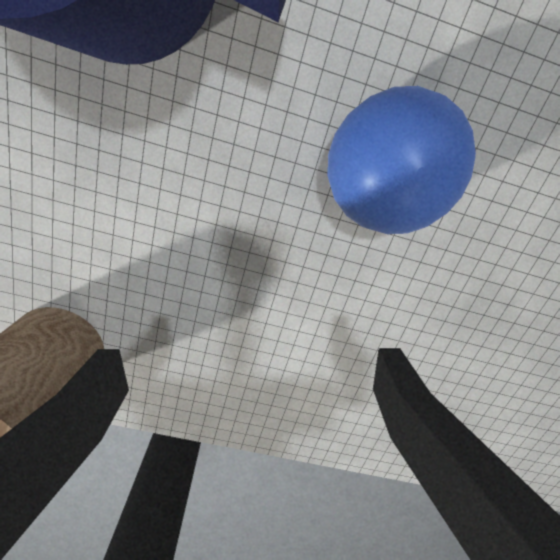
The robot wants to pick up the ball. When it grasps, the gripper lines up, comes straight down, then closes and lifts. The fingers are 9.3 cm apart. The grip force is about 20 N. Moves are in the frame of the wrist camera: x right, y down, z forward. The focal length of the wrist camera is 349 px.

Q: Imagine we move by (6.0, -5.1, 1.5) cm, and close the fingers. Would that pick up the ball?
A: No.

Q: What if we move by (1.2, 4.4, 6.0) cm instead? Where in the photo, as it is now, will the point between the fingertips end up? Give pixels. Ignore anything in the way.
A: (282, 422)

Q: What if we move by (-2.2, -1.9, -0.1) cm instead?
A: (190, 319)

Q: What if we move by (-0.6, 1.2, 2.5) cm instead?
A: (242, 382)

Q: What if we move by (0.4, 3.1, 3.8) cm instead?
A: (265, 413)
